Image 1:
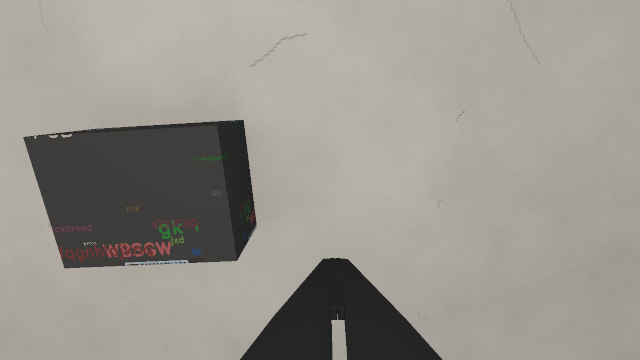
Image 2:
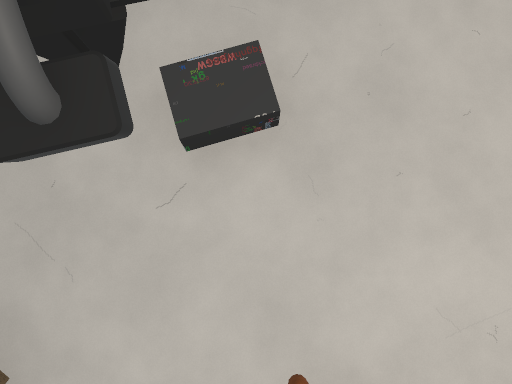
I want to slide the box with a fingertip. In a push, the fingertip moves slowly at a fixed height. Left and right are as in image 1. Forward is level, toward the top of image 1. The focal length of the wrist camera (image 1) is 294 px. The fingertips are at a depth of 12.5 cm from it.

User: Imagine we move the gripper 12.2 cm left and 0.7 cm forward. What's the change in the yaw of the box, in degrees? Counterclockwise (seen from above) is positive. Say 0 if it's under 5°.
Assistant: 0
